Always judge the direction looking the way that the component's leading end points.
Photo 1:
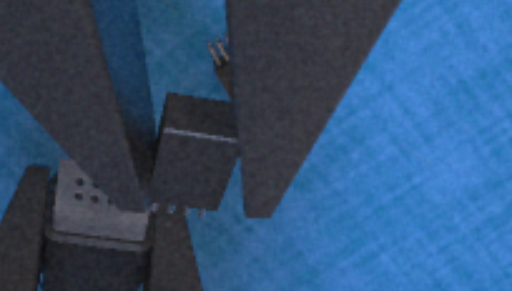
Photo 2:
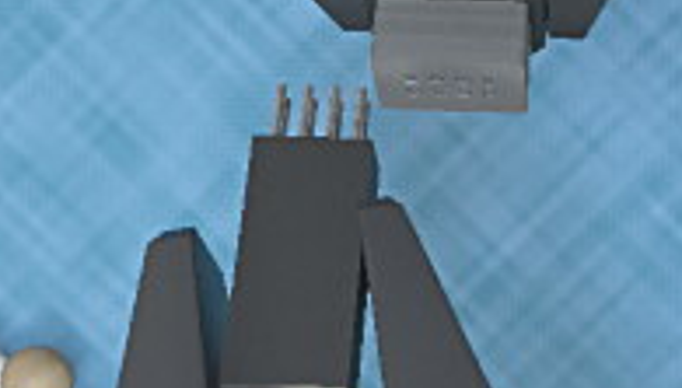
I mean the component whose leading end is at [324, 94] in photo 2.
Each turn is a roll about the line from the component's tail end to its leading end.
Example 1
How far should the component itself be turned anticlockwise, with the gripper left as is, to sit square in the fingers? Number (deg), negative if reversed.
1
